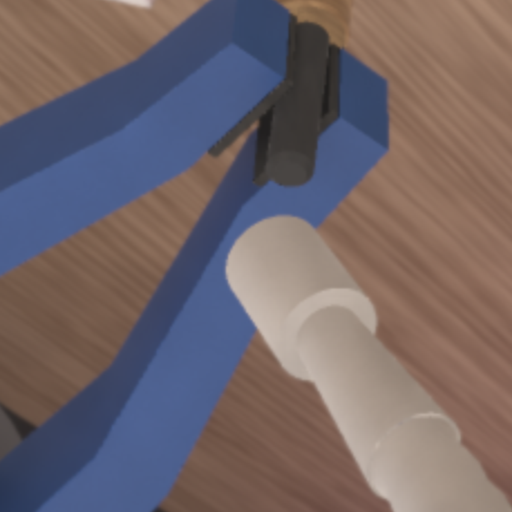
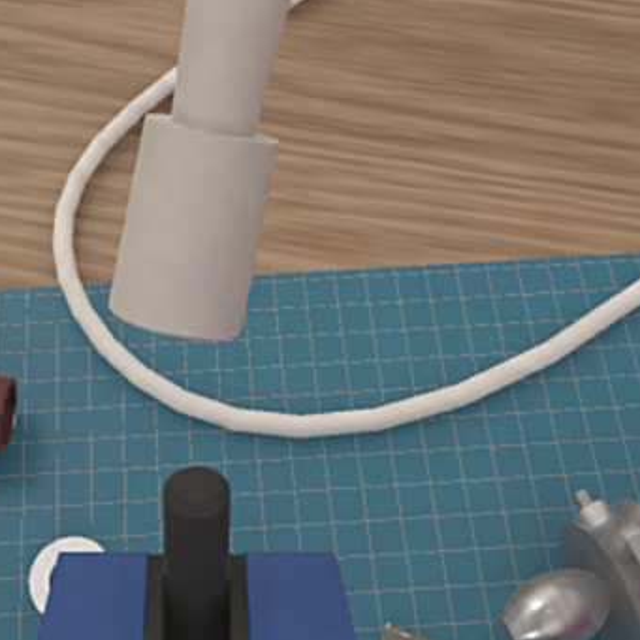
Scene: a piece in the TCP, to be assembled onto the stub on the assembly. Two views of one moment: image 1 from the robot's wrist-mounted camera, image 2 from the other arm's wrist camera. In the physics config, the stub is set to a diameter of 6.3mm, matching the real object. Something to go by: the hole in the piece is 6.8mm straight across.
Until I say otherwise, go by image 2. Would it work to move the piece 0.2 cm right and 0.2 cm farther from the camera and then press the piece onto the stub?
No. That move goes the wrong way. Tilt the piece's back end 11 deg left and 27 deg closer to the camera, pivoting on its leading end. Shift the piece 0.2 cm right and 0.2 cm closer to the camera. Then slide it straight on.
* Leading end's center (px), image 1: [273, 258]
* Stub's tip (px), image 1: [289, 174]
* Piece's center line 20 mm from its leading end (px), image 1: [336, 347]
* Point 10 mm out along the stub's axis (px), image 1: [281, 228]
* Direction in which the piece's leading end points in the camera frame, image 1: [-0.49, -0.37, 0.79]
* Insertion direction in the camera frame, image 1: [-0.04, -0.60, 0.80]
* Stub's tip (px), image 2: [196, 484]
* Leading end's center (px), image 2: [174, 320]
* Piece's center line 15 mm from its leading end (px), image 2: [207, 153]
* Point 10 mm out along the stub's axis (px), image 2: [196, 404]
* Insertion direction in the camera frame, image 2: [0.00, 0.87, 0.49]
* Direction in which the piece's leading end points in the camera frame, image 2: [-0.19, 0.98, 0.04]
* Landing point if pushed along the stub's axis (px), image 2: [175, 467]
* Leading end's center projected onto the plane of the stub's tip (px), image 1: [287, 157]
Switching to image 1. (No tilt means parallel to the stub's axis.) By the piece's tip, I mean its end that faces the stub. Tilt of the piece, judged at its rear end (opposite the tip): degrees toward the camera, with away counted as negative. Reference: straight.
17°
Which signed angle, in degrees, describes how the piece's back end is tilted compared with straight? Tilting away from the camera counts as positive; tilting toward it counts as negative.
-17°
